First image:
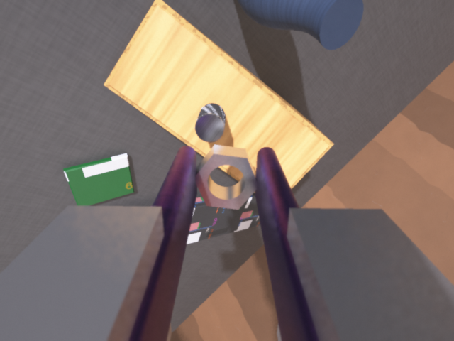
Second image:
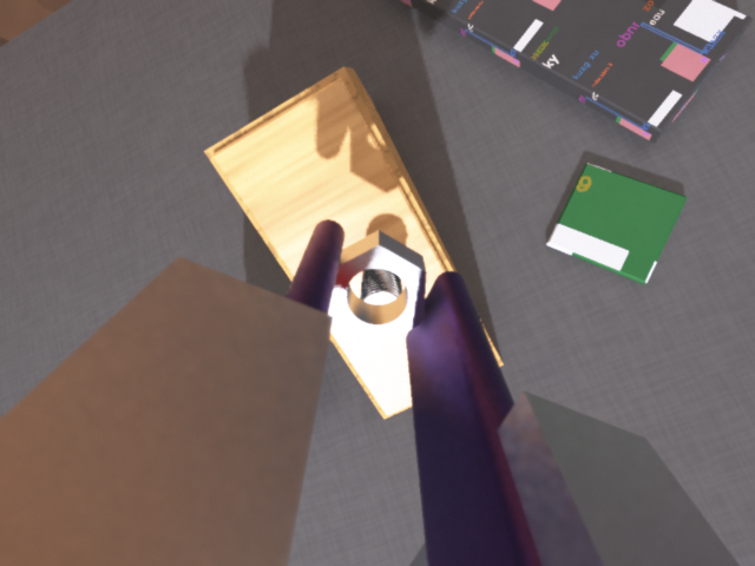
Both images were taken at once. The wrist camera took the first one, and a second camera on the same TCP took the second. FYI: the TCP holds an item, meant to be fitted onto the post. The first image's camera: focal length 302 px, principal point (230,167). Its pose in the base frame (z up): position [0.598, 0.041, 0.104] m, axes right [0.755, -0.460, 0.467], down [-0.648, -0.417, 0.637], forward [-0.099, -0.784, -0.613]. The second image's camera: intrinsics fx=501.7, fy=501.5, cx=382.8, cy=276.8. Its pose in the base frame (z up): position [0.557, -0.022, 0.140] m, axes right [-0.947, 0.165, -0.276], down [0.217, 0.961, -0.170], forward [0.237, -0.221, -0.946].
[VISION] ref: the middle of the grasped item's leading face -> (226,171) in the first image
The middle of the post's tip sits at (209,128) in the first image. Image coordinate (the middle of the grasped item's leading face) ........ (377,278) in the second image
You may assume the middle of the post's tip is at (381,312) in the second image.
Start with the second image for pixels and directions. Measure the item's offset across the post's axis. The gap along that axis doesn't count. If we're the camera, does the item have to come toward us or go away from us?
away from us

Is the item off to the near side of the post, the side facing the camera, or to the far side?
near
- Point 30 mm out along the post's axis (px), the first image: (204,154)
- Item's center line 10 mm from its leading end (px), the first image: (226,182)
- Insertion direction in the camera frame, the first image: [-0.01, -0.37, 0.93]
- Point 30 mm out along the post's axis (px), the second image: (382,379)
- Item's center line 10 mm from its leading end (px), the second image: (377,297)
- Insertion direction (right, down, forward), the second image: [-0.01, -0.37, 0.93]
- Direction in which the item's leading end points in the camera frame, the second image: [0.00, -0.38, 0.93]
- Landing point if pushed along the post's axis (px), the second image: (378,259)
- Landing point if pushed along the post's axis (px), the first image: (226,159)

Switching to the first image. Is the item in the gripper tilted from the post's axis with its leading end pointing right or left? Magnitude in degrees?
0°
